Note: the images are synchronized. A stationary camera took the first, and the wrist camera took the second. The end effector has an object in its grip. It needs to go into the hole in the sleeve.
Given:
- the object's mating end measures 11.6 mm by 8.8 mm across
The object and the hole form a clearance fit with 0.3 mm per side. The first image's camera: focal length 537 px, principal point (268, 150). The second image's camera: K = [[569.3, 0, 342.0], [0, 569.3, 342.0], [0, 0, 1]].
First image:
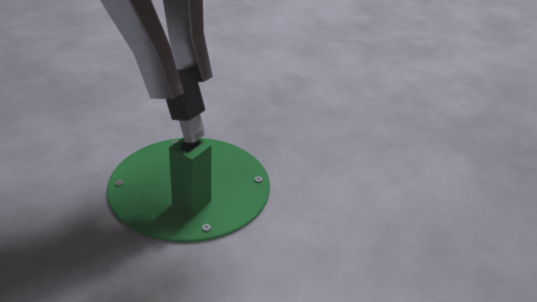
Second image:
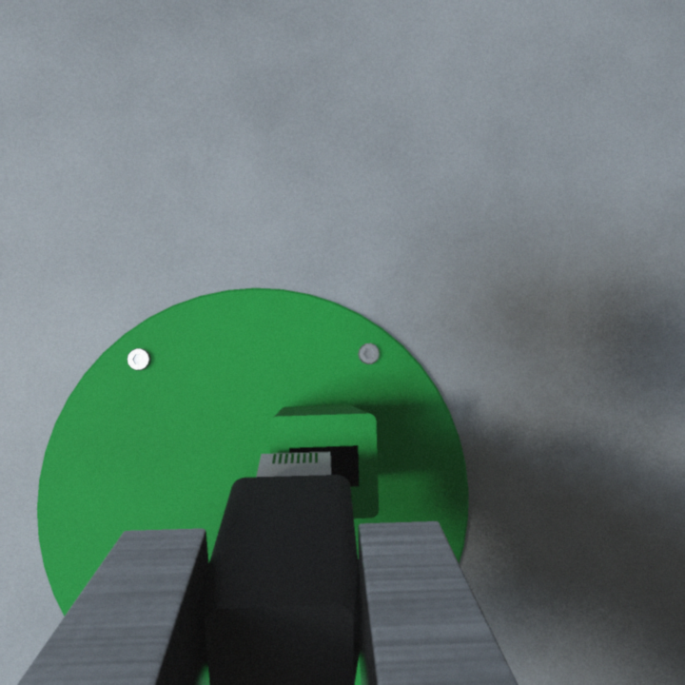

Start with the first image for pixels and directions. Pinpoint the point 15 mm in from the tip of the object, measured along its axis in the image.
(188, 115)
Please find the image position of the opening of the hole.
(190, 146)
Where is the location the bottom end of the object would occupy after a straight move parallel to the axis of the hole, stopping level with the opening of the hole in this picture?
(195, 142)
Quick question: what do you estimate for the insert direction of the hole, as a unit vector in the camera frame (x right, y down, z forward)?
[-0.06, 0.81, 0.58]
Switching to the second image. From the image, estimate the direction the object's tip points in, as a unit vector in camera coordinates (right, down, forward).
[-0.04, -0.26, 0.96]
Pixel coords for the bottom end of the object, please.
(296, 470)
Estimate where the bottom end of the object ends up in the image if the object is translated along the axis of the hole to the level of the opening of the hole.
(296, 467)
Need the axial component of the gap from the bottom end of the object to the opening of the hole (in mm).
3
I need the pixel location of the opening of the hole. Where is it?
(324, 467)
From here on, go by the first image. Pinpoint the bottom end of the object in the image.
(195, 138)
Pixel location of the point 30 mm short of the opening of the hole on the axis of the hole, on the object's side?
(188, 102)
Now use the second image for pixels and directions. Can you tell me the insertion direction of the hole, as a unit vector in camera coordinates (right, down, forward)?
[-0.07, 0.07, 0.99]
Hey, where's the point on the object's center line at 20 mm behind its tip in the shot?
(290, 539)
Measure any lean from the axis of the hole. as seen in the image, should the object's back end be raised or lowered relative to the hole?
it should be raised.
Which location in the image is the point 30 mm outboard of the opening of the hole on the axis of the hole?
(333, 502)
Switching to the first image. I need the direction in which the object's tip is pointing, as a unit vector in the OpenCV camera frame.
[0.20, 0.90, 0.39]
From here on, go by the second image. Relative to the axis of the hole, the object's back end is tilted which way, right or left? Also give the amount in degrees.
2° left
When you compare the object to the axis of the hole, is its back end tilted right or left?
left
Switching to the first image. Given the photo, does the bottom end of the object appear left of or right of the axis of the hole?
right
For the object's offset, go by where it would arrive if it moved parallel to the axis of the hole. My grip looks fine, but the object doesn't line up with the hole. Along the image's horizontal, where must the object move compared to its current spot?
To the left of it.
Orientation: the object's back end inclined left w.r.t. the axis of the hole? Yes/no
yes
